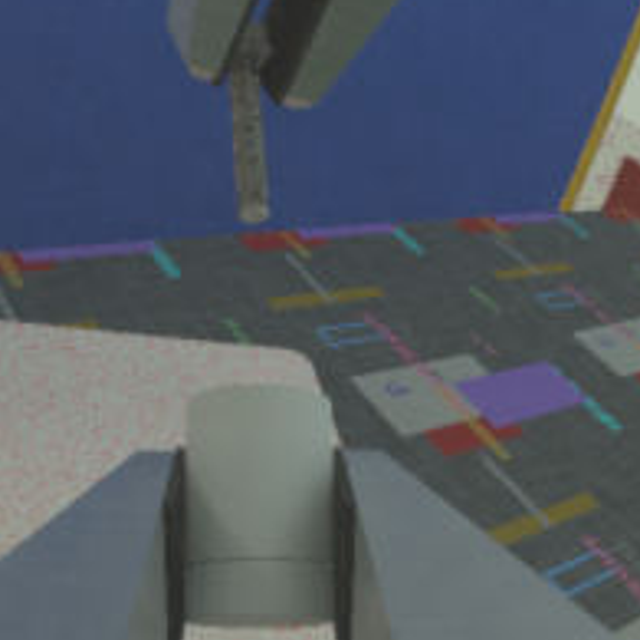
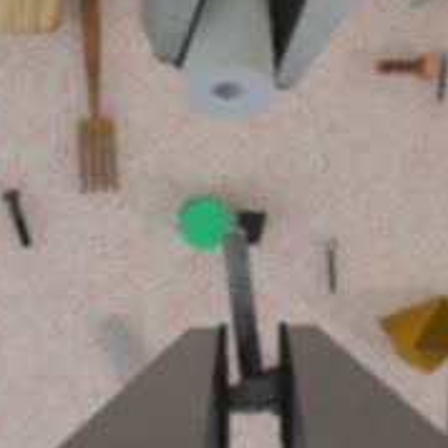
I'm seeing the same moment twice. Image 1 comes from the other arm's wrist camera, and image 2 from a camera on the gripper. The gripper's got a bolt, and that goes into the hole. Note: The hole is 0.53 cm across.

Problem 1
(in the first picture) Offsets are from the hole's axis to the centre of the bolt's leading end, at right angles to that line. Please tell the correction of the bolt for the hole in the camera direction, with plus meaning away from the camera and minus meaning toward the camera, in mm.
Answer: -1.7 mm
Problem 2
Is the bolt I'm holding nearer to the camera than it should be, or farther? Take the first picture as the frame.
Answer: It's farther than it should be.
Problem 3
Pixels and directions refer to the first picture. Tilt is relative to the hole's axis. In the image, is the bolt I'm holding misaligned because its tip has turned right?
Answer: Yes
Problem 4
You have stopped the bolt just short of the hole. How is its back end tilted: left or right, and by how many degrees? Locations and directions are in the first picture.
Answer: Left, 4°
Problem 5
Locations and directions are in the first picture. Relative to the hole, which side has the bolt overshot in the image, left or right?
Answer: Left
